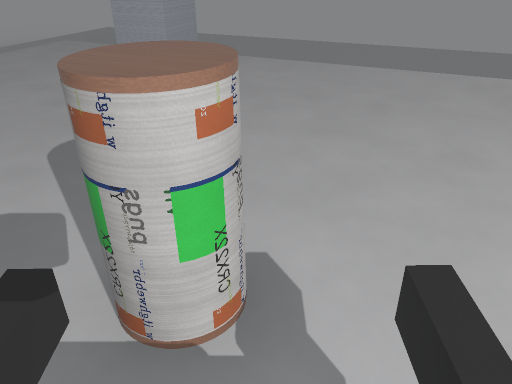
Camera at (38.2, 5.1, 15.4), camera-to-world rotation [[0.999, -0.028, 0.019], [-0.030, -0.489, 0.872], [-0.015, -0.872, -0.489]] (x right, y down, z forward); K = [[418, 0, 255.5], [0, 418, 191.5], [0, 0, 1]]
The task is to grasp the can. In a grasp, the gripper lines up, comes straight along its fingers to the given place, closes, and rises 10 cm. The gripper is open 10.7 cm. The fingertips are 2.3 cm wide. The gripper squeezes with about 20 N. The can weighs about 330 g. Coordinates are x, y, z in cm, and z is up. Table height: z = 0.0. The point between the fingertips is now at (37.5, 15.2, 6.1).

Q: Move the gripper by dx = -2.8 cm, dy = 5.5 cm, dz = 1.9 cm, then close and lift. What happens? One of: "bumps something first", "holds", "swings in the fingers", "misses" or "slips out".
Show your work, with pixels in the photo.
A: Open fingertips: (33, 166) and (294, 163)
Their height above the table: 8.0 cm
Way in: clear.
The fingers overlap it by 2.4 cm from their tips.
Width at the pads: 6.1 cm
Once gripped, the pads press on it about 20° from head-on.
Weight: about 330 g
Center of mass: (169, 195)
The pads can hold that.
Answer: holds

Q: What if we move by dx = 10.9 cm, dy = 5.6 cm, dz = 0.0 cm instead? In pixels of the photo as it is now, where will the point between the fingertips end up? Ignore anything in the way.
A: (479, 194)

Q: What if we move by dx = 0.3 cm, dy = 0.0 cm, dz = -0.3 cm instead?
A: (240, 297)
